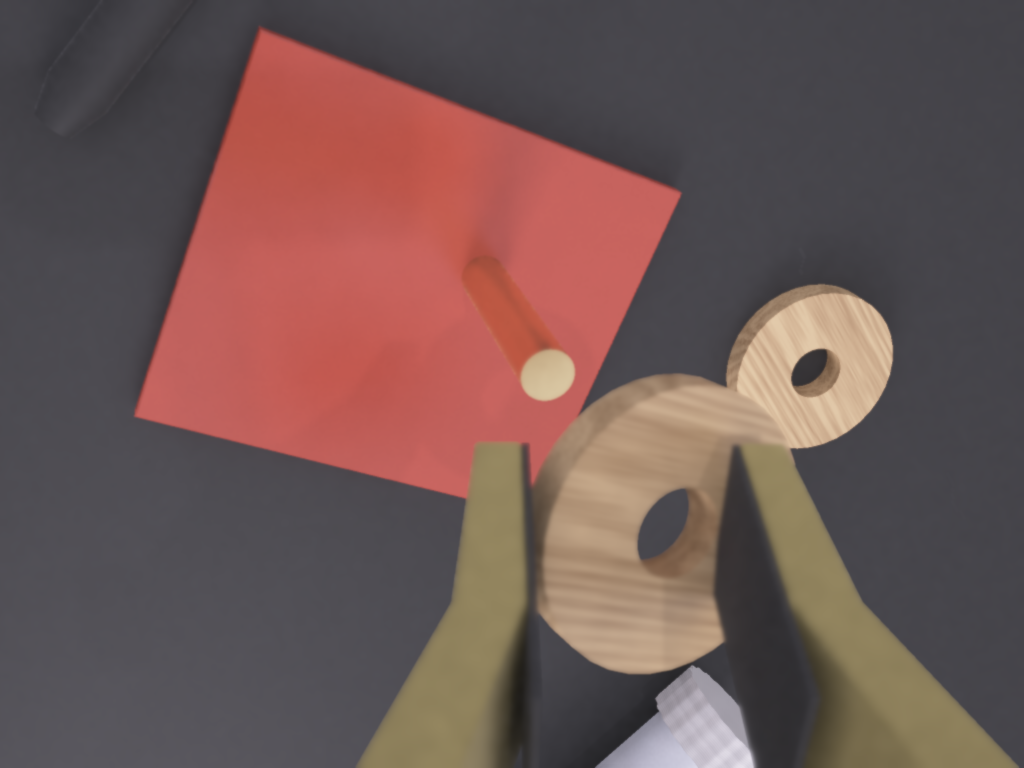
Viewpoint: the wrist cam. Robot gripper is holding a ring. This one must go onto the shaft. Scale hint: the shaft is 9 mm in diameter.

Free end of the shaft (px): [548, 375]
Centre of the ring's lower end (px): [650, 516]
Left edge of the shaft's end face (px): [521, 378]
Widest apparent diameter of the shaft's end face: 56 px
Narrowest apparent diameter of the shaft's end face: 48 px
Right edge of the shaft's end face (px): [574, 372]
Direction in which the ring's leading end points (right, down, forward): [-0.45, -0.25, 0.85]
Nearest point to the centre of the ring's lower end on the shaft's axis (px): [639, 514]
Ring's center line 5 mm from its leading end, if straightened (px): [664, 537]
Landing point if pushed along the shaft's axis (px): [557, 377]

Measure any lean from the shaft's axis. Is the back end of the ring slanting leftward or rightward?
It slants rightward.

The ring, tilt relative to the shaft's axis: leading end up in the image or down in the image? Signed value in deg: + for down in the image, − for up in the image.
8

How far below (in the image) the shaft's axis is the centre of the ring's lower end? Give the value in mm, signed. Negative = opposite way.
0.6

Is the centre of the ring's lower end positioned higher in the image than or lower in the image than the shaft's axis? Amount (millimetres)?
Lower, 0.6 mm
